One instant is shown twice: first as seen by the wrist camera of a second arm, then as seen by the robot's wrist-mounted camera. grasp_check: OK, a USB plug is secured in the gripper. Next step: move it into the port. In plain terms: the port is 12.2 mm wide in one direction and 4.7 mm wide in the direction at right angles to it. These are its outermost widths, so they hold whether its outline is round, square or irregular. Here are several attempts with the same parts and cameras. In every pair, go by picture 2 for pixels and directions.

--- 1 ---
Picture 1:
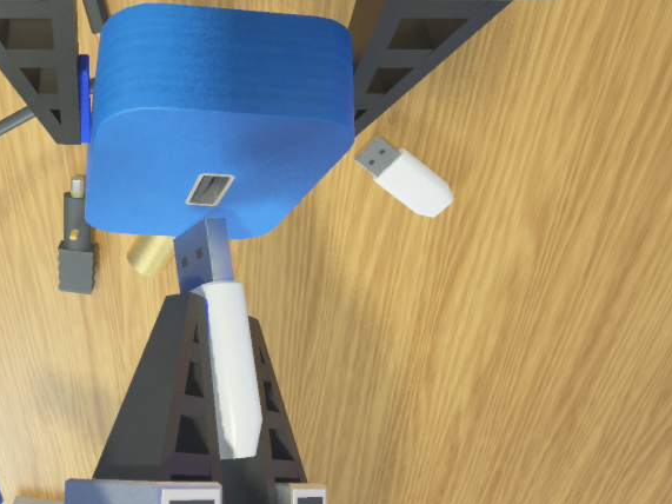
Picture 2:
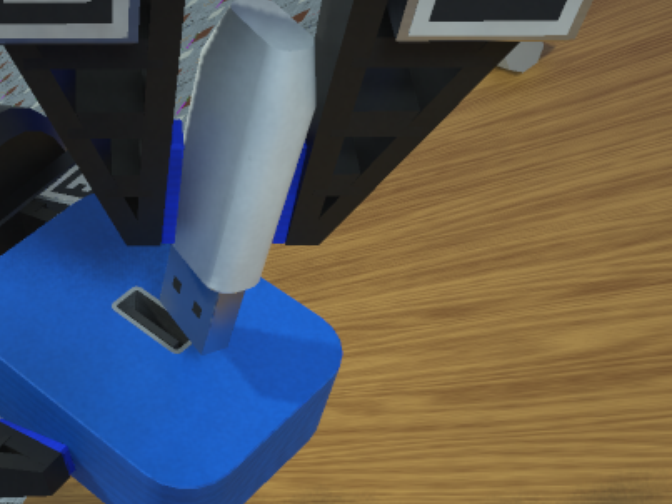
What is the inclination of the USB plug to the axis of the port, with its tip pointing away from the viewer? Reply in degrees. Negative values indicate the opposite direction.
-6

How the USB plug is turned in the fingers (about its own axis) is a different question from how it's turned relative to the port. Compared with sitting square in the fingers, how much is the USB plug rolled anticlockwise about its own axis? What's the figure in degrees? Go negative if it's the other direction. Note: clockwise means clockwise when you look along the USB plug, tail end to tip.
28
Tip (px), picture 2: (192, 324)
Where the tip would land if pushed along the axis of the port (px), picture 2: (189, 345)

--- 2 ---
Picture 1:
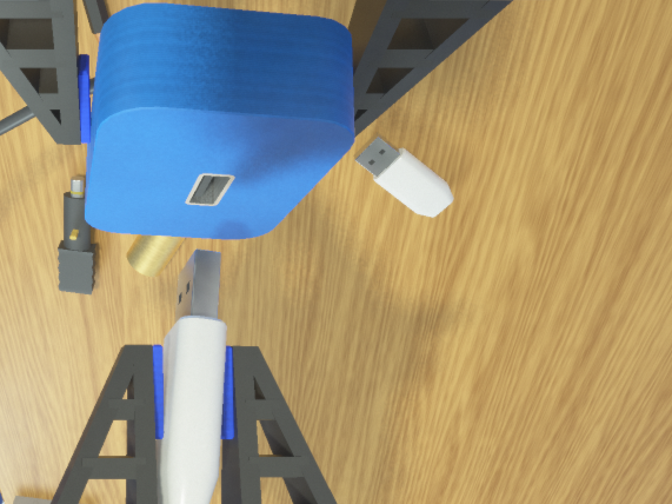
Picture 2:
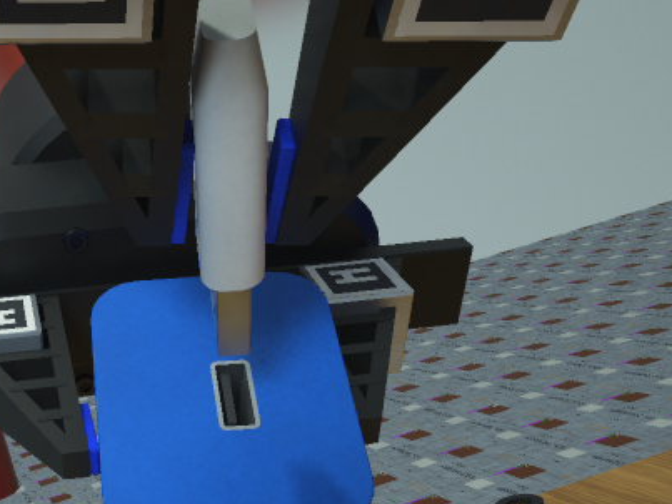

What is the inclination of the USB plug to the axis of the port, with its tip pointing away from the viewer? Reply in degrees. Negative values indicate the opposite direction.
-5

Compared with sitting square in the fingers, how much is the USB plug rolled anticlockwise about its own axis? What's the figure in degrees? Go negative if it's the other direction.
-1
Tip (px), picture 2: (230, 328)
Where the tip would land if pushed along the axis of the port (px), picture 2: (222, 392)

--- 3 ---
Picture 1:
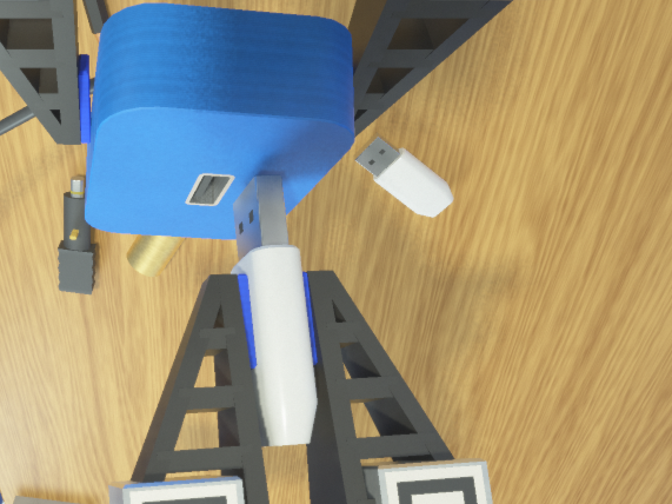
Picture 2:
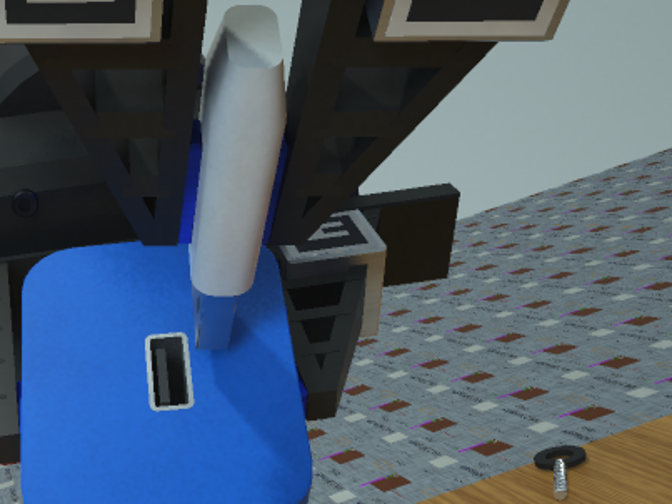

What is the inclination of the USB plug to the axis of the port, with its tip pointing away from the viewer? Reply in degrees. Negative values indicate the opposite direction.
-1

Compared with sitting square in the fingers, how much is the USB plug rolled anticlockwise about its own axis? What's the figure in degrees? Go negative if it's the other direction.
0
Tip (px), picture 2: (209, 318)
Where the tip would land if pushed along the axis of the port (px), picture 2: (209, 329)
